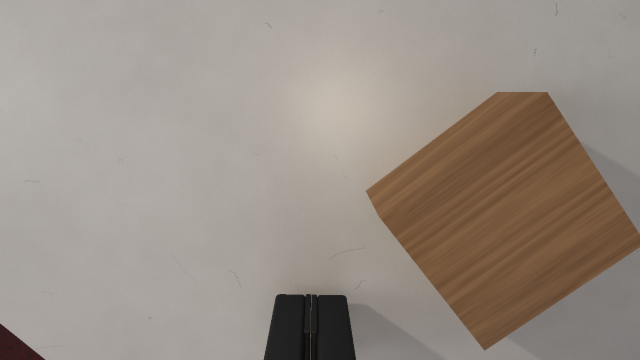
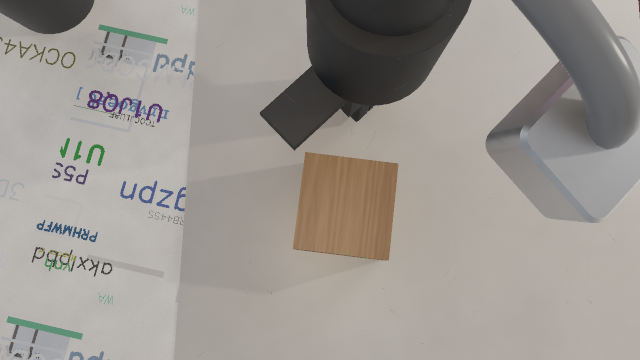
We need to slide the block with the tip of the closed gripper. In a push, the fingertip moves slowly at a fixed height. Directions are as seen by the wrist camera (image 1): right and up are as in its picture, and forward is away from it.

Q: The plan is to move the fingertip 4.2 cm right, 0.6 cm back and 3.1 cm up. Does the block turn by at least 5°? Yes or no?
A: No

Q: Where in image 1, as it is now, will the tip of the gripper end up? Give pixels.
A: (431, 240)

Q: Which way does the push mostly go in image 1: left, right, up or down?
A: right

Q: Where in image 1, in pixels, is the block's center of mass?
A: (490, 214)
